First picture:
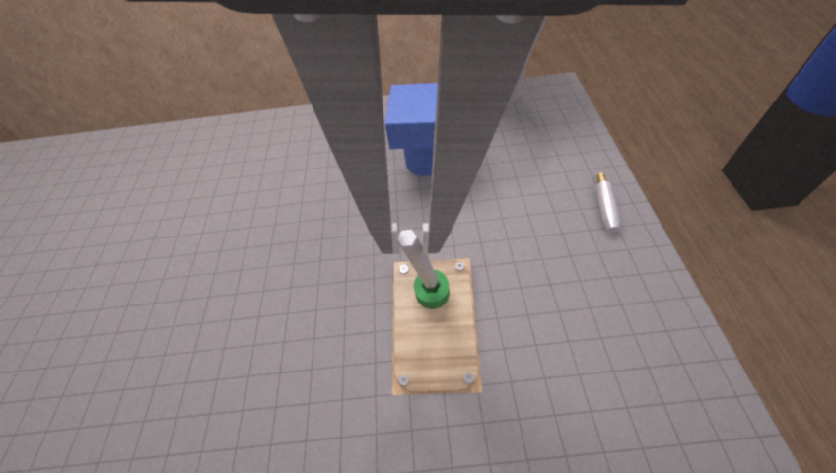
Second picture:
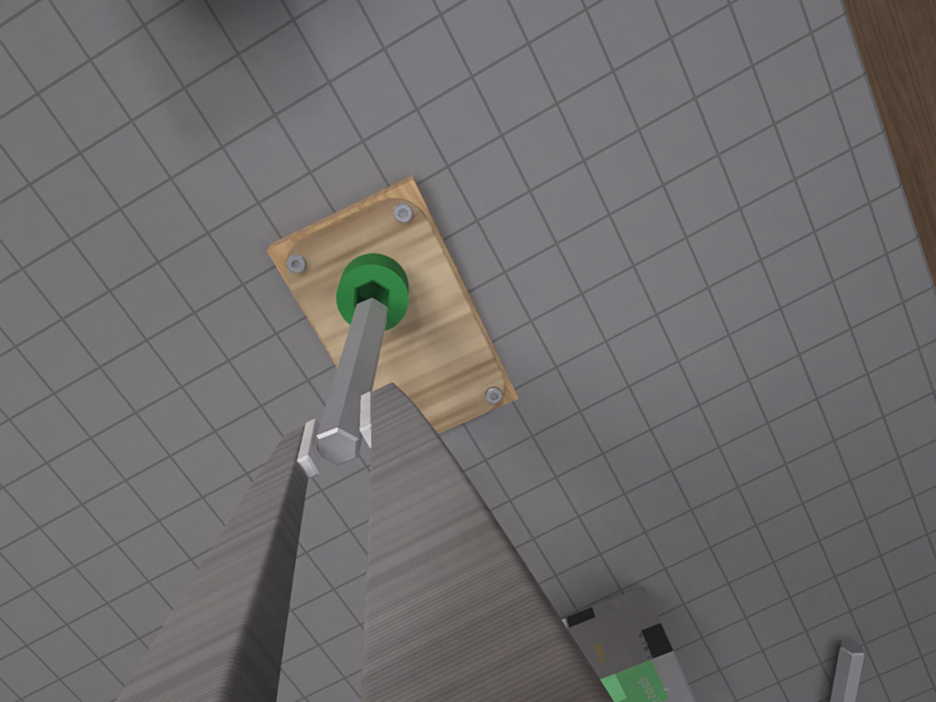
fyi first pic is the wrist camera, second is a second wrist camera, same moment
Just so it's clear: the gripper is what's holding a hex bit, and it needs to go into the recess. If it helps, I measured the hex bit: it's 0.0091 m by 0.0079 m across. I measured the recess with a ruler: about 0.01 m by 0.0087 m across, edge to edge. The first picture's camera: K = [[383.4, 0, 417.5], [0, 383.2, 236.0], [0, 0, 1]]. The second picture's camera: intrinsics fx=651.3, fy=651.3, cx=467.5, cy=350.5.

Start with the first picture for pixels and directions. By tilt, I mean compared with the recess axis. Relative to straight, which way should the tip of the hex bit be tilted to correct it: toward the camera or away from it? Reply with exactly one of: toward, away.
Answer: toward
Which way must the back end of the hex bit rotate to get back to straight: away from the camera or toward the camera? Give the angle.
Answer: Away from the camera, 4°
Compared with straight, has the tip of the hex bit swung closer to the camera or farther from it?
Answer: farther
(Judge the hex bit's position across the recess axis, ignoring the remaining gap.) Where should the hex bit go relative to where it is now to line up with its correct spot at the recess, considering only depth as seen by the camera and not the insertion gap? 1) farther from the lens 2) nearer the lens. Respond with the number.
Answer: 1
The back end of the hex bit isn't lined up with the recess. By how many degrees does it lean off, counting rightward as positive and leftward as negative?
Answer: -7°
